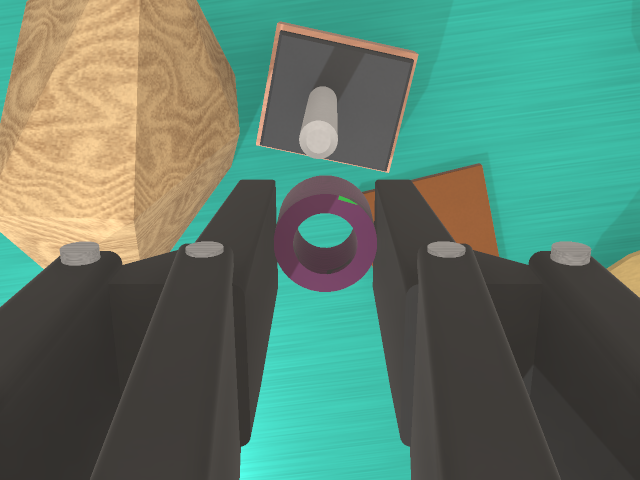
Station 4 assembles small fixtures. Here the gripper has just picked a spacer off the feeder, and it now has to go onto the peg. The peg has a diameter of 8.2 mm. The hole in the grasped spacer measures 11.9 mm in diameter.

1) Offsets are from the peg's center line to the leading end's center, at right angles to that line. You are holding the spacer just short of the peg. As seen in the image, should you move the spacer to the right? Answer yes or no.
No
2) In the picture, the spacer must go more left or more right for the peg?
More left
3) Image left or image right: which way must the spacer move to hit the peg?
Image left
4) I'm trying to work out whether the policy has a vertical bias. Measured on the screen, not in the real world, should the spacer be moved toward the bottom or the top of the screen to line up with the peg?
Top
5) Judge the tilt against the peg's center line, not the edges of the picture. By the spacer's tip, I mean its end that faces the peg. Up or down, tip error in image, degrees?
Down 2°
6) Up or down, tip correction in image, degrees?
Up 2°
